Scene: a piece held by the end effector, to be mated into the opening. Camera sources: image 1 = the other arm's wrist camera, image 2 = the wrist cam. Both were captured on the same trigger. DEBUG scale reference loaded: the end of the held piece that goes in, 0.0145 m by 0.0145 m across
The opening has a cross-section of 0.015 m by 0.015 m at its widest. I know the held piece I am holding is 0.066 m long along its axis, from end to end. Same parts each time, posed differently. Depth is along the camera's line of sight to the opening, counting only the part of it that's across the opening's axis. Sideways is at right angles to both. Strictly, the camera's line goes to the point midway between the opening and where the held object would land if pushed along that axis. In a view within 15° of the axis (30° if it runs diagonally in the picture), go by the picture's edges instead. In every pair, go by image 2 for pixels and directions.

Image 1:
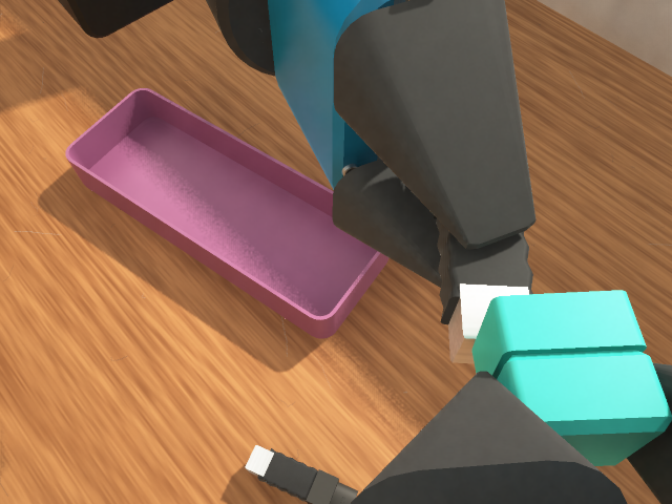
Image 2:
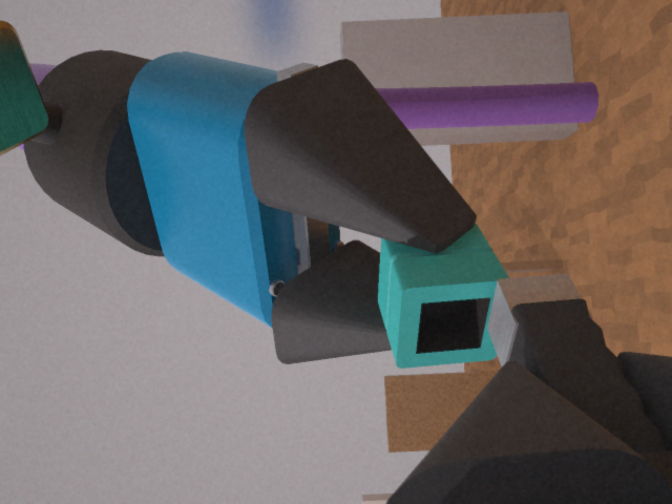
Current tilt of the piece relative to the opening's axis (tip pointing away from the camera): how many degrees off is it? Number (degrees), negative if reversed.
-3
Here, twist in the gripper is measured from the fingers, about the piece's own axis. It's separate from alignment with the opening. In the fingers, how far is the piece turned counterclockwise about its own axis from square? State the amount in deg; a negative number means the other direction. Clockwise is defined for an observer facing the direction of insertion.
0
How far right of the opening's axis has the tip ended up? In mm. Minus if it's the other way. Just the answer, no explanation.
16.2
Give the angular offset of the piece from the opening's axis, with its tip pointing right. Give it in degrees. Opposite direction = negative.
5
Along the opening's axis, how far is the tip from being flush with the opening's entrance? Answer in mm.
1.1 mm

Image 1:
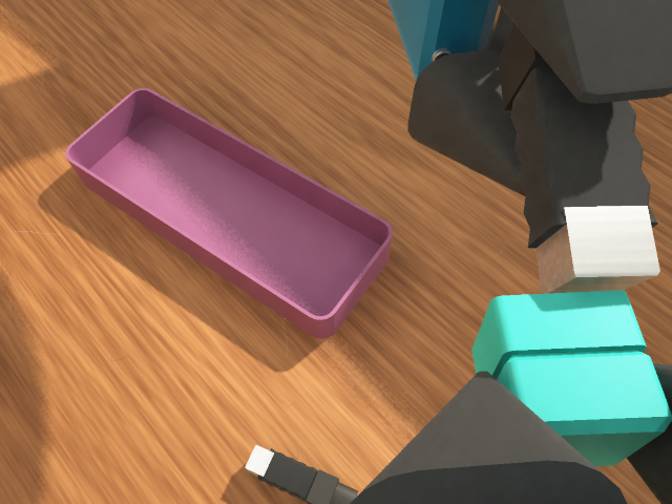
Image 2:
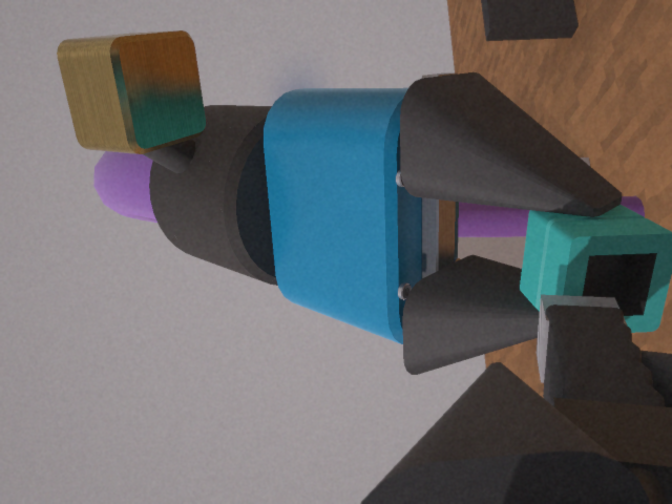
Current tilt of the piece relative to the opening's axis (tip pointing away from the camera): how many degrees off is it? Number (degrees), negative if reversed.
13
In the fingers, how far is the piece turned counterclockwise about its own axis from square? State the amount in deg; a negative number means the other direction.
0
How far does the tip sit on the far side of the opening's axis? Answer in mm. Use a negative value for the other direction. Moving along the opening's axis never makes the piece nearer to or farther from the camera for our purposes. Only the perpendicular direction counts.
-2.1
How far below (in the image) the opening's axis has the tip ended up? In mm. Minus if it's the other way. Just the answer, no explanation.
12.2
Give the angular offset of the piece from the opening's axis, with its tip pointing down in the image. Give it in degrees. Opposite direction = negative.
-12
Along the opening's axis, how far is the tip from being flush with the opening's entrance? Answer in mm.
2.3 mm

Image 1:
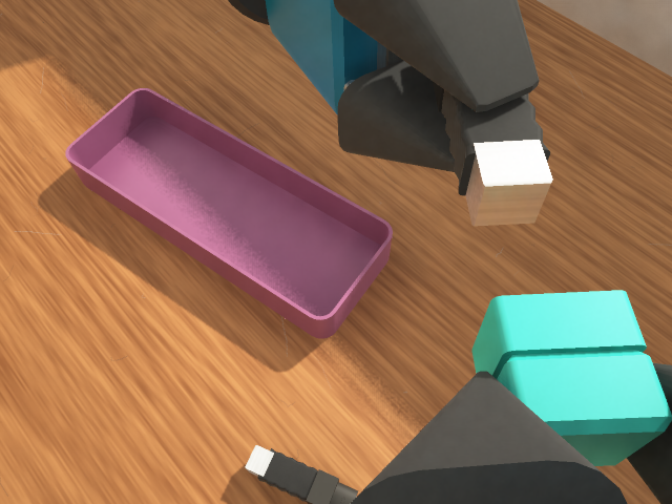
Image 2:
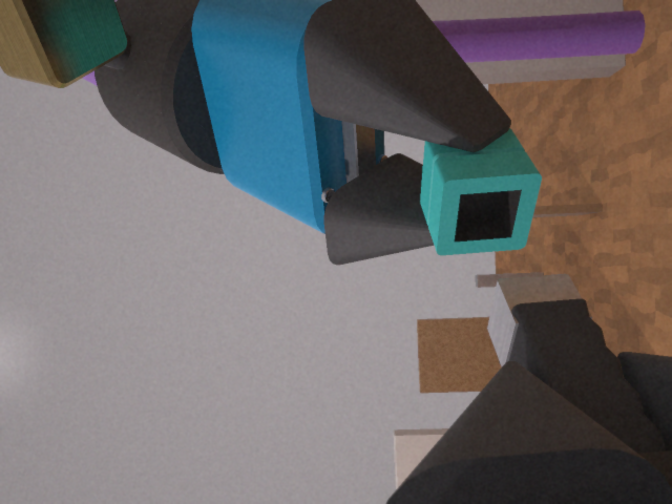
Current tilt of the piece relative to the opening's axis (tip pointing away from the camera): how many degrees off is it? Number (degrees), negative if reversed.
0
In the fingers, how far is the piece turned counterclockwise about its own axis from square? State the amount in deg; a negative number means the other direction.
0
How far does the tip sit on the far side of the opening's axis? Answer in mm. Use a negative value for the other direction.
0.0
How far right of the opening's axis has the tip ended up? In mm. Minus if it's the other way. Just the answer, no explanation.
0.0
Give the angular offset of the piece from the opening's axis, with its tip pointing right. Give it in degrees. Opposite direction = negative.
0
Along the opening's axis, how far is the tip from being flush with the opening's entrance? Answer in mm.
29.2 mm

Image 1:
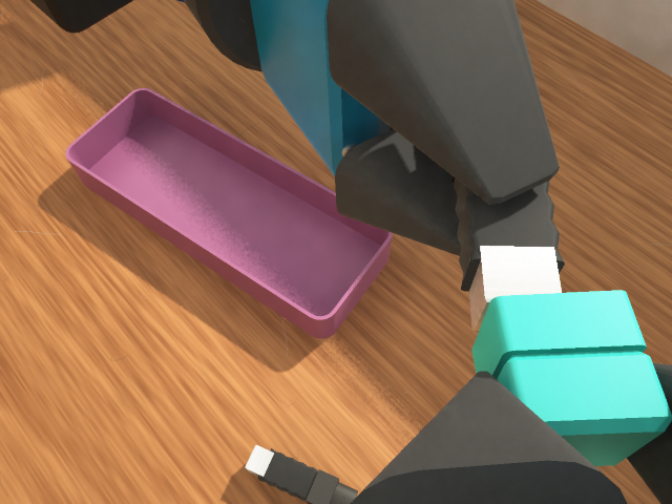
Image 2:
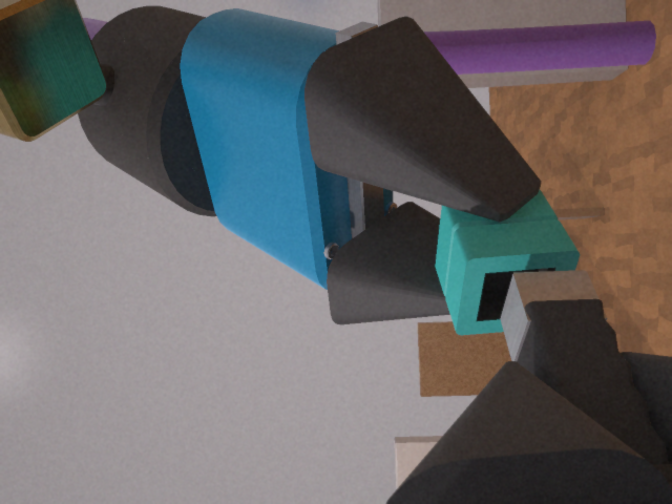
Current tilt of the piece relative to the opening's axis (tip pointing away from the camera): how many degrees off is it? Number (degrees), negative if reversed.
-3
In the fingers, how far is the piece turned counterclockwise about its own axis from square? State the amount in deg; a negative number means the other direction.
0
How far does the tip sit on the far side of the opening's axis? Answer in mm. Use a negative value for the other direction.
-1.5
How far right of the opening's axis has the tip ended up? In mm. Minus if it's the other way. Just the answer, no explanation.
5.0
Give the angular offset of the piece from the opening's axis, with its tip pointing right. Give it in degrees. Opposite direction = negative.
5
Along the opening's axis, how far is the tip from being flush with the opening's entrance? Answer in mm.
3.5 mm

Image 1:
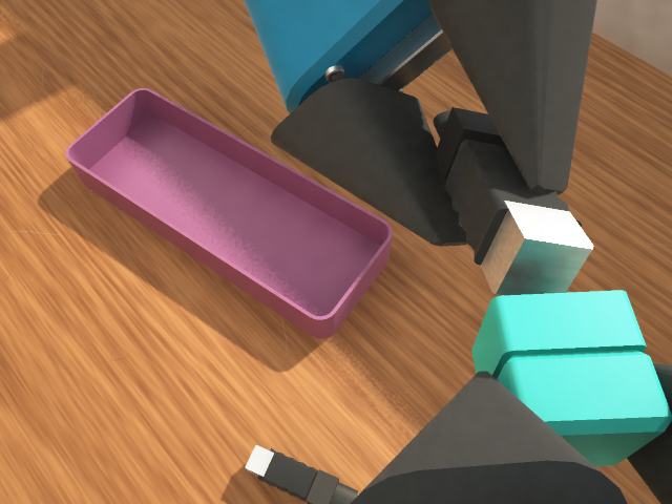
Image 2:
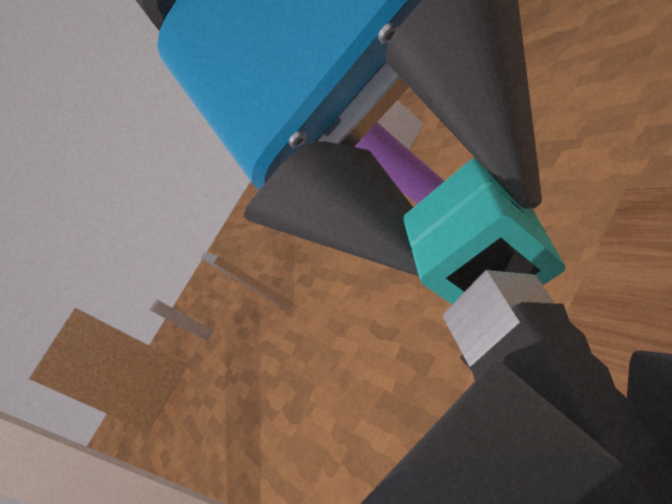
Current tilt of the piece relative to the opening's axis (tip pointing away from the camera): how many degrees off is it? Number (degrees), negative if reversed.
-16
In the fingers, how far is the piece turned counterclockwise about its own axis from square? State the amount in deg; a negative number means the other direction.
-31
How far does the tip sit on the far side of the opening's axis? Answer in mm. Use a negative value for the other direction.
-4.3
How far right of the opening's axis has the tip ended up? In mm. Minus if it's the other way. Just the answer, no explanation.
-2.5
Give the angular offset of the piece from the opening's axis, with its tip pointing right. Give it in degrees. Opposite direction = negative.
-9
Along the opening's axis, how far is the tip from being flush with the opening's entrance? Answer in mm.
8.6 mm
